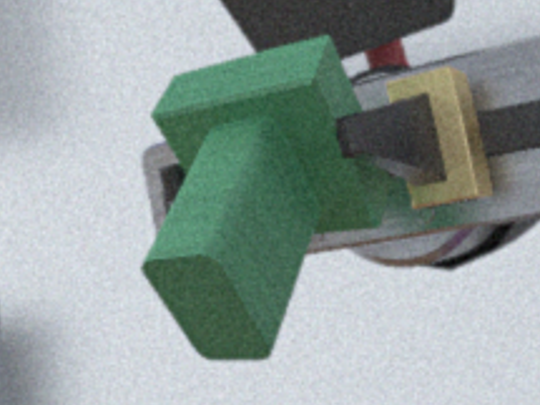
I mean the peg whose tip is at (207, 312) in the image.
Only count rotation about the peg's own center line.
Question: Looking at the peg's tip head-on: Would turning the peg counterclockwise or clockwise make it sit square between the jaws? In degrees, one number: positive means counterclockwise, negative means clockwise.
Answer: +4.5
